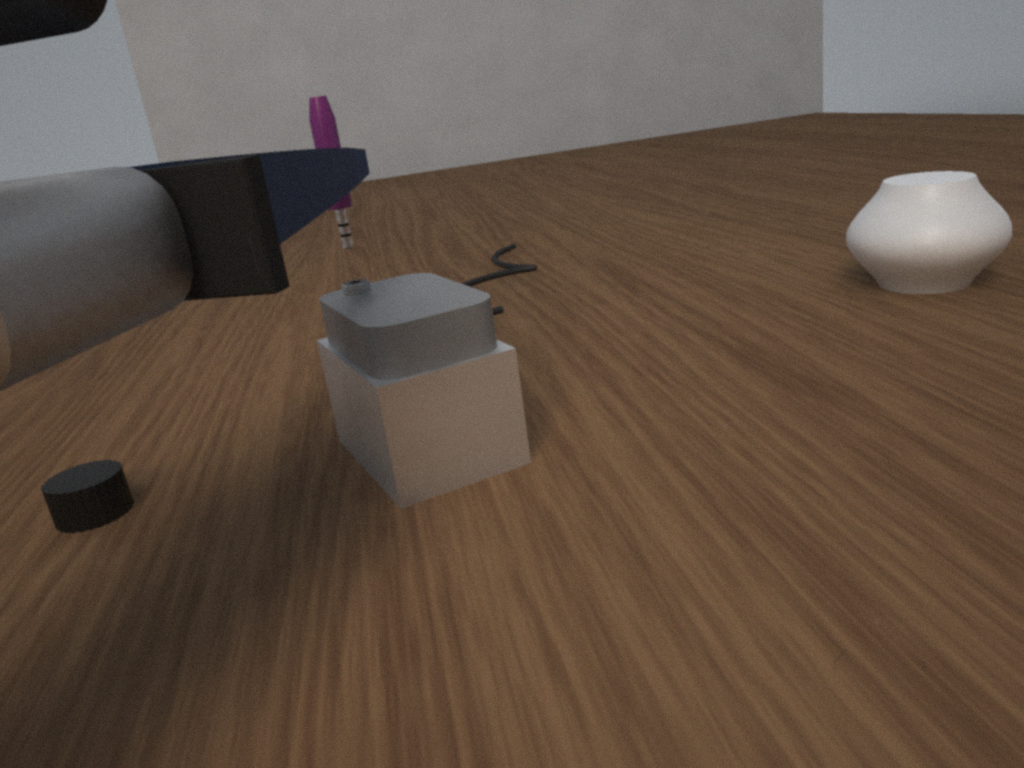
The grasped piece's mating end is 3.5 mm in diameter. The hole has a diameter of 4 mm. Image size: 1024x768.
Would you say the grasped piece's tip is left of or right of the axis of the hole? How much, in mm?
0.0 mm
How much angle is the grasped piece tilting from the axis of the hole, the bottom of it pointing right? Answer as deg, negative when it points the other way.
0
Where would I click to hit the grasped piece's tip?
(348, 248)
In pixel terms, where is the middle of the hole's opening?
(355, 282)
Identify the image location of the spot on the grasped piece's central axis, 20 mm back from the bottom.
(336, 189)
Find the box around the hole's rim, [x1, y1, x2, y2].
[349, 280, 360, 283]
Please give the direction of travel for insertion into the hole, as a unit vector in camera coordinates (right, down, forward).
[0.13, 0.93, 0.34]
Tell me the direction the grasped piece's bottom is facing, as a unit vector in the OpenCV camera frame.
[0.13, 0.93, 0.35]
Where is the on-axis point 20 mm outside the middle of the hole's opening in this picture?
(343, 224)
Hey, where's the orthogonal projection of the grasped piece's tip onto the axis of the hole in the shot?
(348, 248)
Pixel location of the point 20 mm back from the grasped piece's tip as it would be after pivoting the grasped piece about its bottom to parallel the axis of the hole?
(336, 189)
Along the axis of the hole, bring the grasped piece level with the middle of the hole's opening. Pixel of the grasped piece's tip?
(355, 282)
